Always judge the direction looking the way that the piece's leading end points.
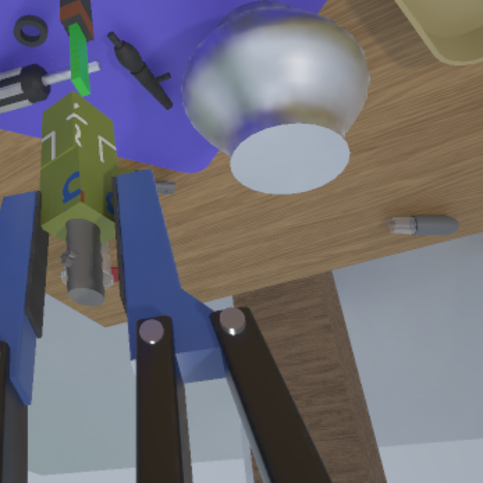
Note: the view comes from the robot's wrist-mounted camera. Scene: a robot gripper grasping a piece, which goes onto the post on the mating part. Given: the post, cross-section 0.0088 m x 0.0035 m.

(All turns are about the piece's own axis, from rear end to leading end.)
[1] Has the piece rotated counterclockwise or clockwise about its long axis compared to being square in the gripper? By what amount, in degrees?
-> 29 deg counterclockwise
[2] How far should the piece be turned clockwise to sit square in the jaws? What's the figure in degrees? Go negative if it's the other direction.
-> 29
